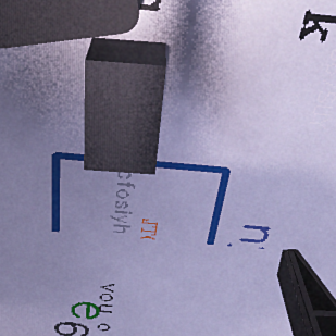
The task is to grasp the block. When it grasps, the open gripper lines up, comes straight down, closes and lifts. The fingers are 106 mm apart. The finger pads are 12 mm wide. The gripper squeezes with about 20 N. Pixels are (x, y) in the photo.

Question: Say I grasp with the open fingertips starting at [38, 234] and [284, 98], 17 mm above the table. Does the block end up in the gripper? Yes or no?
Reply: No
